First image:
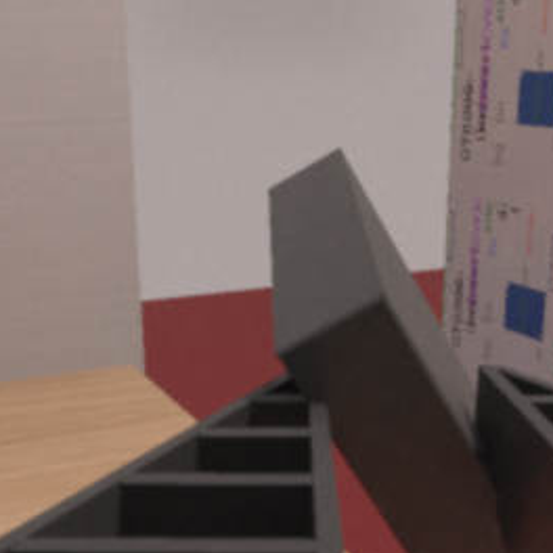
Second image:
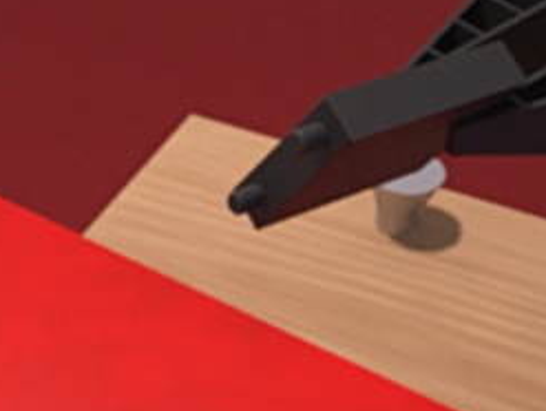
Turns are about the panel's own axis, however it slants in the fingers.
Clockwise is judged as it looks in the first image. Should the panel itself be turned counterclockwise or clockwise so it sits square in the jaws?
Clockwise
